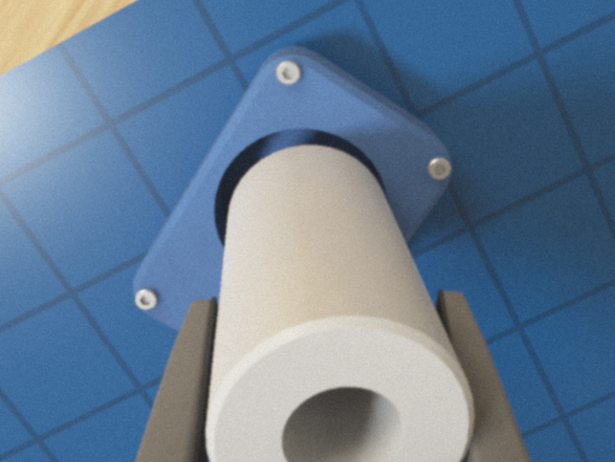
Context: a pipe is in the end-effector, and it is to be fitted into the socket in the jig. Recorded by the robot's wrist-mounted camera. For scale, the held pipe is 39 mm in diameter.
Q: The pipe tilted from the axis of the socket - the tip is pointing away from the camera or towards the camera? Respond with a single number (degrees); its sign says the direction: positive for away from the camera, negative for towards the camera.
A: -3.1

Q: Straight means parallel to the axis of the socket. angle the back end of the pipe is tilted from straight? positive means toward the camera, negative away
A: -3.1°

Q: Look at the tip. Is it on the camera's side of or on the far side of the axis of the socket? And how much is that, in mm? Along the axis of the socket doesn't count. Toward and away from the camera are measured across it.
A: Far side, 0.7 mm

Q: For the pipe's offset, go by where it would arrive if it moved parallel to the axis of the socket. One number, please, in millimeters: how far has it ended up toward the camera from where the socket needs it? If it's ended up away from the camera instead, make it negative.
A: -0.7 mm

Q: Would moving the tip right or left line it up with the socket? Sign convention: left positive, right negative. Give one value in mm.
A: 1.6

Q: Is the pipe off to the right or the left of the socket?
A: It's off to the right.

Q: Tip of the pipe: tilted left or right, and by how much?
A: Left by 3.2°

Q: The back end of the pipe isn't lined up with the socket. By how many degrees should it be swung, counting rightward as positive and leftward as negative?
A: -3.2°
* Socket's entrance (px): [301, 213]
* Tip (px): [308, 220]
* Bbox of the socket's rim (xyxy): [214, 128, 388, 292]
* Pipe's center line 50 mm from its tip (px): [326, 334]
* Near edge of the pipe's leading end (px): [307, 145]
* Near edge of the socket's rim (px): [300, 128]
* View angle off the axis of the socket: 20.3°
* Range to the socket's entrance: 17.5 cm
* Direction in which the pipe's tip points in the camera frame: [-0.10, -0.35, 0.93]
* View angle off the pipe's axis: 24.2°
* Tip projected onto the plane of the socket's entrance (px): [308, 216]
